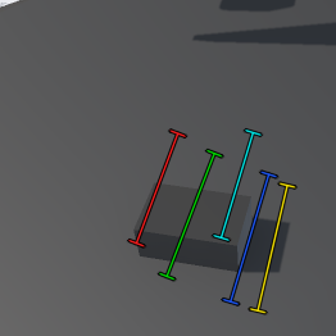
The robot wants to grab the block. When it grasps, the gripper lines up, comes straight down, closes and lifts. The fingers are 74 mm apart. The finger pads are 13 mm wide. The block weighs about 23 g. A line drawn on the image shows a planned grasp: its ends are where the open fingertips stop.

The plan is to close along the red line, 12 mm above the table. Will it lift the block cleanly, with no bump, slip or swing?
No
